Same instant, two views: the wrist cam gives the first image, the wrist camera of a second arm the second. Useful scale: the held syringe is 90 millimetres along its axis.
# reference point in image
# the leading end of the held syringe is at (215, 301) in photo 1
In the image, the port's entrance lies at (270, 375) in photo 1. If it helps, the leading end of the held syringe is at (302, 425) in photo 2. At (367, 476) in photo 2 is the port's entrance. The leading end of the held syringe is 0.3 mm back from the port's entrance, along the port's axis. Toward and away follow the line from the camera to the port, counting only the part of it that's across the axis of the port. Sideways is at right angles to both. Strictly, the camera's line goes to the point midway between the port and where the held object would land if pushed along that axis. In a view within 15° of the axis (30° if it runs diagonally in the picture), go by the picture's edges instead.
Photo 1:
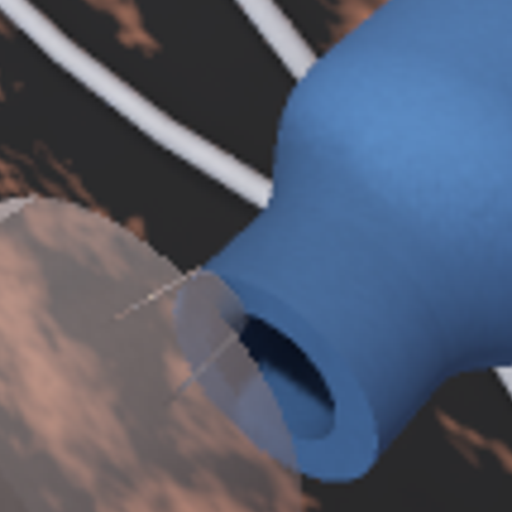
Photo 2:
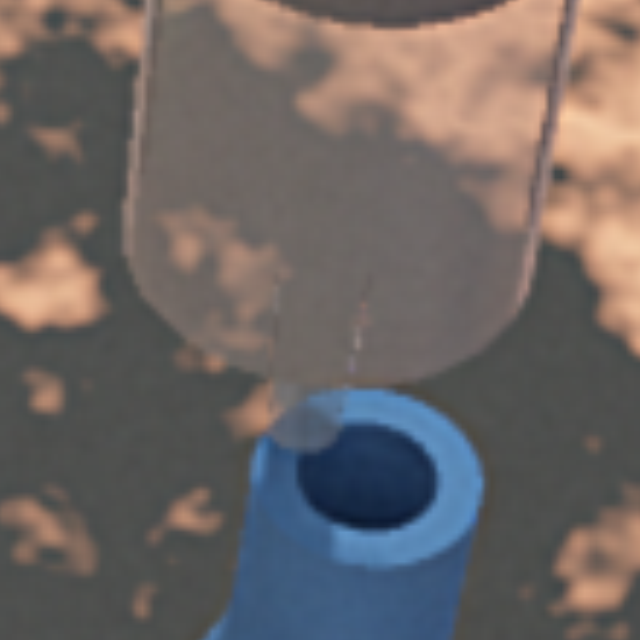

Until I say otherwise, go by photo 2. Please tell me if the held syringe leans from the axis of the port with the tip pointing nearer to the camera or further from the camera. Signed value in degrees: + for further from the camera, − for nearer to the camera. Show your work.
If it were straight, the held syringe would be seen about 40° from end-on
It's seen about 44° from end-on
Its back end leans 44 - 40 = 4° further from the camera, so its tip points nearer to the camera
So: -4
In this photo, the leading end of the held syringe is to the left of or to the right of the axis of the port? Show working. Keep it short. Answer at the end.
Tip at (302, 425), port at (367, 476)
Gap along the axis ≈ 0.3 mm
Pushed straight in, it lands at (302, 429)
Its miss has a component of 72.4 px to the left
Scale that way ≈ 18.35 px/mm
Offset = 72.4 / 18.35 = 3.9 mm
So: left
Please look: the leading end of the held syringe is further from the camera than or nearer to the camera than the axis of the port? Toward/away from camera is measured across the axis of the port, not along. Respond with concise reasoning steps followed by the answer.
Photo 2: tip at (302, 425), port at (367, 476)
Photo 1: tip at (215, 301), port at (270, 375)
Let g be the gap along the axis, d the offset away from photo 2's camera, and s the offset to the right in photo 2
s ≈ -3.9 mm
In photo 2 it looks 2.2 mm out along the axis: 0.63 g + 0.77 d + 0.01 s = 2.2
In photo 1 it looks -0.9 mm out along the axis: 0.67 g - 0.72 d - 0.18 s = -0.9
Solving: g = 0.4 mm, d = 2.6 mm
So: further
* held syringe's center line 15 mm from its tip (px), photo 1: (109, 384)
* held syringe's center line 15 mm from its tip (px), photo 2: (329, 231)
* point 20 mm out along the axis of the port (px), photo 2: (411, 236)
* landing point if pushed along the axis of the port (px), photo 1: (217, 299)
